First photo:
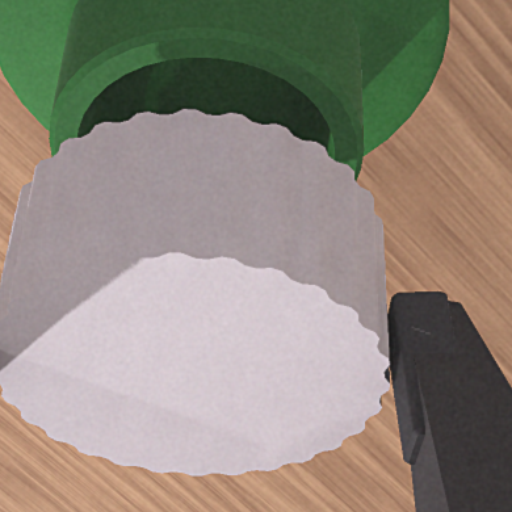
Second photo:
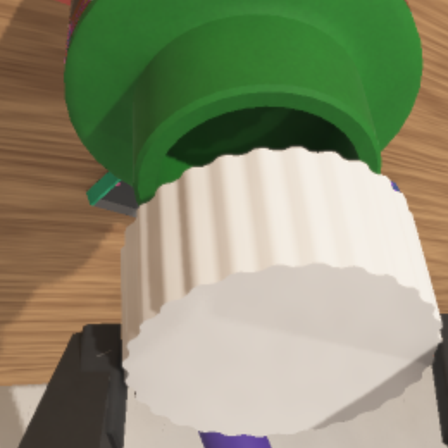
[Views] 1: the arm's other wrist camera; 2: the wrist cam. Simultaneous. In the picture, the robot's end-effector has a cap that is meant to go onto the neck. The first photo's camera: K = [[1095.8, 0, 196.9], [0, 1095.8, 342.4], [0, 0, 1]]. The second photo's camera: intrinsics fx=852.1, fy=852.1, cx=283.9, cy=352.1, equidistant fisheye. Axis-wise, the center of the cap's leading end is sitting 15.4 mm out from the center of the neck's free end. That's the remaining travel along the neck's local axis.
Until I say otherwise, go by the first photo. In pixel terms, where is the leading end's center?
(198, 246)
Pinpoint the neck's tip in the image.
(205, 158)
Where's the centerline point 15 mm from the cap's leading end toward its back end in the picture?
(190, 342)
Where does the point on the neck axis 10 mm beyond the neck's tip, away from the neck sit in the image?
(200, 214)
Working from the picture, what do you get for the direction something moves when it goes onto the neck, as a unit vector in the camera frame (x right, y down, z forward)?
[0.06, -0.82, 0.57]
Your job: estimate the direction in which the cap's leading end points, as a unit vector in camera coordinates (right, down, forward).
[0.06, -0.82, 0.57]
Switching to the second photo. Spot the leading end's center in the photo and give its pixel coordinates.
(269, 253)
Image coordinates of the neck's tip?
(259, 183)
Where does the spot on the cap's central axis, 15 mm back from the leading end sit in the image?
(280, 331)
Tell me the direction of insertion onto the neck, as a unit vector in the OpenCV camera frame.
[-0.12, -0.84, 0.52]
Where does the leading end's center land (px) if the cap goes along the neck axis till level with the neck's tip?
(259, 183)
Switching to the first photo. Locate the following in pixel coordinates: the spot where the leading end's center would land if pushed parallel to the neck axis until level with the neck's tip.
(205, 159)
